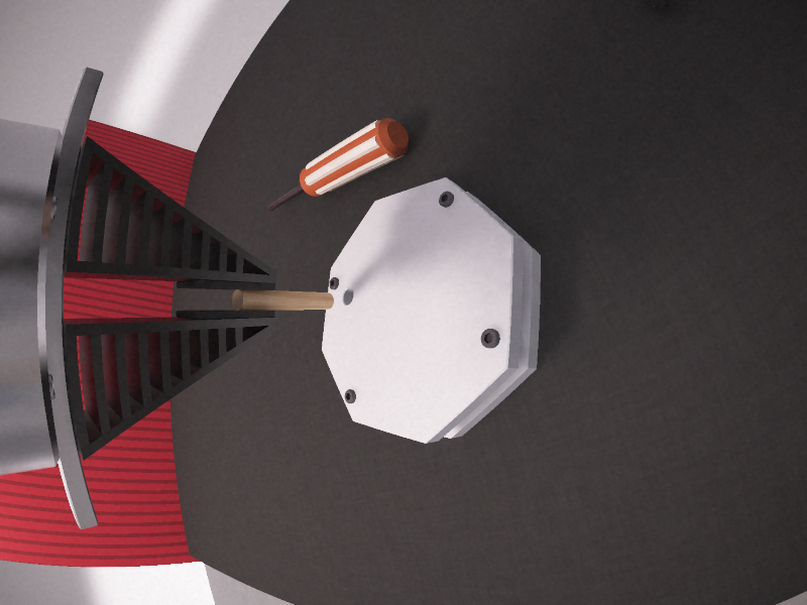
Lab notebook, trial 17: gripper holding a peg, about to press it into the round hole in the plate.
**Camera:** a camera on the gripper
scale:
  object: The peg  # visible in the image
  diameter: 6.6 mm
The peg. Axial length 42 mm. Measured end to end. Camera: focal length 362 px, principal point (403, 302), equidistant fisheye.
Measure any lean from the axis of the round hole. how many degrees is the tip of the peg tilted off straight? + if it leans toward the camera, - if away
-15°
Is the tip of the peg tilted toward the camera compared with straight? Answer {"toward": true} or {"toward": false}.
{"toward": false}
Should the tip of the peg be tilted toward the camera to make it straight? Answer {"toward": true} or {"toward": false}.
{"toward": true}
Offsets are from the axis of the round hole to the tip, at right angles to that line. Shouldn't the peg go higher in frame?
Yes
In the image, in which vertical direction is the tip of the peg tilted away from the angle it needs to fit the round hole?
Up
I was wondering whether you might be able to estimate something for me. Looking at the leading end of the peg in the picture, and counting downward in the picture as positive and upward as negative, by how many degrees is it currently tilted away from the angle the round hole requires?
-7°
